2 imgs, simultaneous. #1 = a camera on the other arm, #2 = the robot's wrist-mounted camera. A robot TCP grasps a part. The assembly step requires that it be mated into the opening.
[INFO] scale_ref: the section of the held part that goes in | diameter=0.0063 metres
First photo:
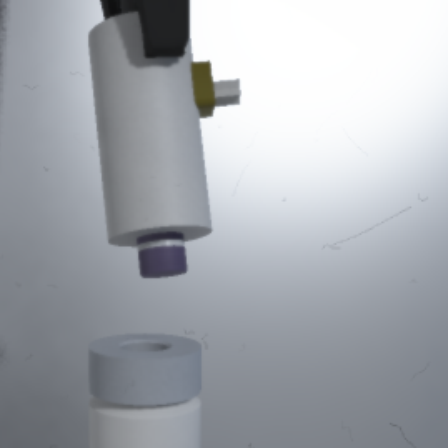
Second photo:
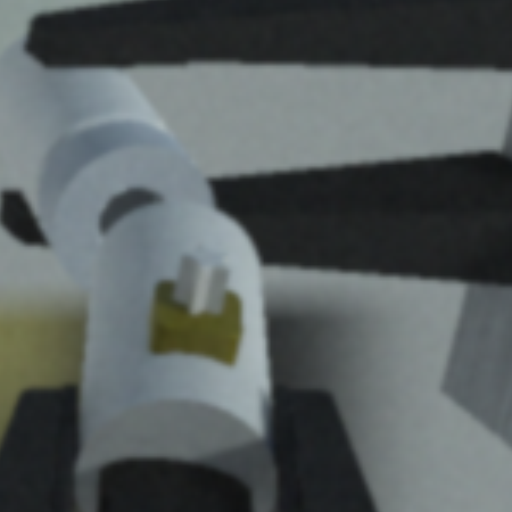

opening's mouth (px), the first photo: [144, 345]
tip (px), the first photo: [164, 274]
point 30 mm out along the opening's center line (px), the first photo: [144, 116]
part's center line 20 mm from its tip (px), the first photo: [148, 126]
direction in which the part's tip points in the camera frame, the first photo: [0.10, 0.99, -0.09]
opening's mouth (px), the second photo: [134, 223]
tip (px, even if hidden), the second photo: [175, 244]
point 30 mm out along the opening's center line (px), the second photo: [241, 392]
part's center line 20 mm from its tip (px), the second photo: [175, 377]
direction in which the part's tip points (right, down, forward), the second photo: [0.03, -0.41, 0.91]
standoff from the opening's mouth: 10 mm
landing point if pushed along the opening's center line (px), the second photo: [144, 198]
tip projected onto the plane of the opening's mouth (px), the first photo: [163, 346]
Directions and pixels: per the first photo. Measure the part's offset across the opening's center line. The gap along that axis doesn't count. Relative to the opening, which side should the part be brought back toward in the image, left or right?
Left
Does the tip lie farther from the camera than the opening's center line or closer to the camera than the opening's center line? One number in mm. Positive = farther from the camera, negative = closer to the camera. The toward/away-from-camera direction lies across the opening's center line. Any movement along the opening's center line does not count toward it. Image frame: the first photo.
0
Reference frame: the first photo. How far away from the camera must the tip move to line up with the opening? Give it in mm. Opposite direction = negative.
0
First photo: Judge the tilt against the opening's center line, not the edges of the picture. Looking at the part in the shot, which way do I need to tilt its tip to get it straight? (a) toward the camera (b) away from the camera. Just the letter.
b
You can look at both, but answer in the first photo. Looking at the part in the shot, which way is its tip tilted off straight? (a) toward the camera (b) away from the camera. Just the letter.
a
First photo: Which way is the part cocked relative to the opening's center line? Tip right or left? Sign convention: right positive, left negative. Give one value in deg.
6
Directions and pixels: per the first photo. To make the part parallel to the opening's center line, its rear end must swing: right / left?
right
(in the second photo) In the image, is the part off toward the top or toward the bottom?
Top
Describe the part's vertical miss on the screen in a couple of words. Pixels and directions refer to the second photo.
Too far up
